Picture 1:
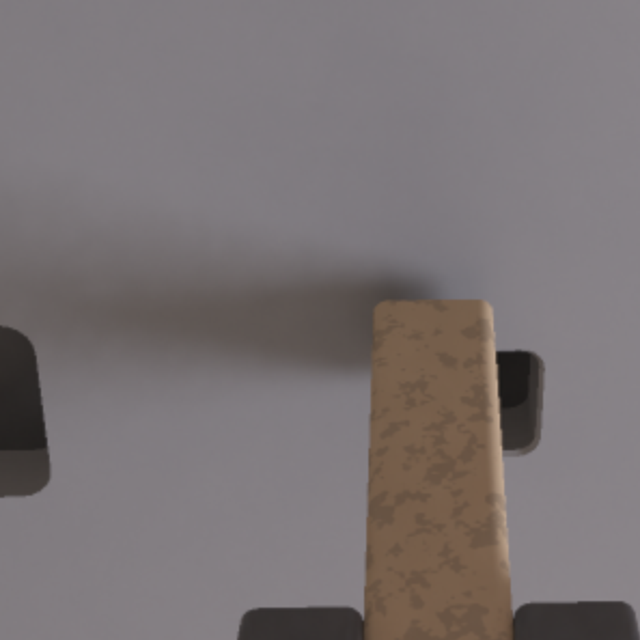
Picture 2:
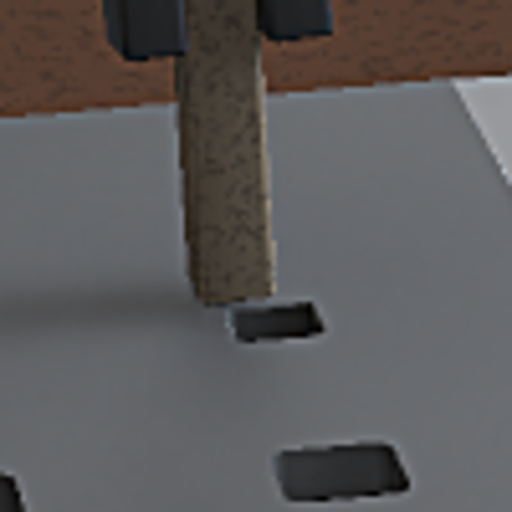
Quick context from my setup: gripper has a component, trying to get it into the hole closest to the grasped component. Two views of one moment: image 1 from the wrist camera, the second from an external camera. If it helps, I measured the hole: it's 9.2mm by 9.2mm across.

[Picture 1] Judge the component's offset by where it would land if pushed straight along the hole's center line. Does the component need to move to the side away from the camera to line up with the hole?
Yes
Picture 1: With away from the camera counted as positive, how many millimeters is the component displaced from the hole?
-7 mm
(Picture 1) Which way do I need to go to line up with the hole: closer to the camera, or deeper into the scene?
Deeper into the scene.
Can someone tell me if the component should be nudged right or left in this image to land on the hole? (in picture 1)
It should be nudged right.
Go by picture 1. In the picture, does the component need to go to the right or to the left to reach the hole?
It needs to go to the right.
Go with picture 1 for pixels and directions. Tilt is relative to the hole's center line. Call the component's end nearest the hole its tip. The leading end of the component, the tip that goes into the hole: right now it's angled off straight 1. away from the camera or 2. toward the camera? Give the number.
2
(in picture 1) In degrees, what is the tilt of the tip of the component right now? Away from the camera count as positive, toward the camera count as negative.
-4.5°
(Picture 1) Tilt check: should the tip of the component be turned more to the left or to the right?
left
